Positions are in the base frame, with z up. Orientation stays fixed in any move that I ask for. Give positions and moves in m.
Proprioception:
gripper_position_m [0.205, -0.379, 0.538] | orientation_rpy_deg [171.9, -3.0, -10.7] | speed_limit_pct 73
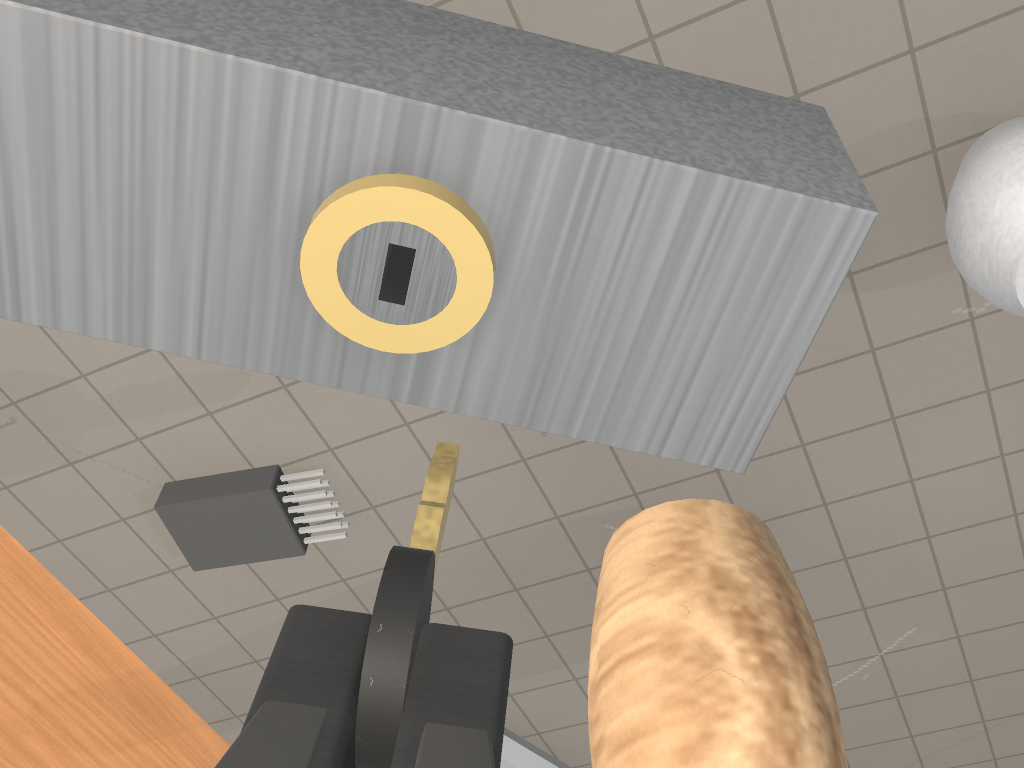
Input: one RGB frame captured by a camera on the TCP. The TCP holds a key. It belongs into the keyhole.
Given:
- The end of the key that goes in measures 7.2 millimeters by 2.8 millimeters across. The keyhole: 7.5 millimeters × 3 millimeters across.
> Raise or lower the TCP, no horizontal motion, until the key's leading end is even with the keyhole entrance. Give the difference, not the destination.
[0.000, 0.000, -0.002]
